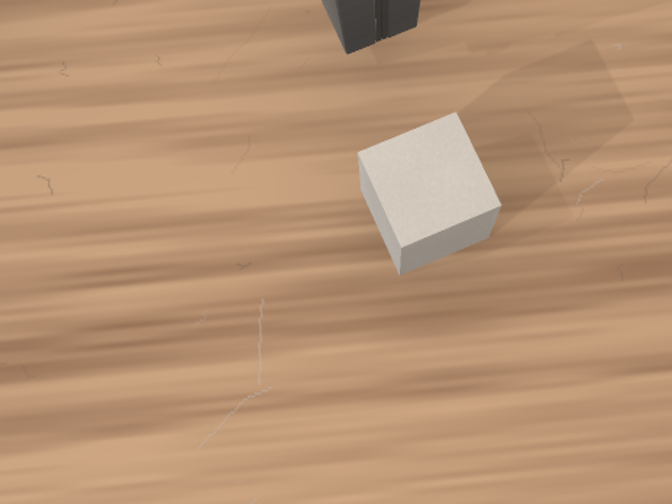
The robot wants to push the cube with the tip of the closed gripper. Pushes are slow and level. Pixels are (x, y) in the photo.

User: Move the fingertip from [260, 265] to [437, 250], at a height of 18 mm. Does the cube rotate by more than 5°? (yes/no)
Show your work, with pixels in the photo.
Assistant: In the photo, it goes mostly right.
The center of mass is at [426, 197]. Projected to the push's height, it's at [427, 187].
The push's line passes below the center of mass.
Pushing right, below the center of mass, turns it counterclockwise.
Answer: yes
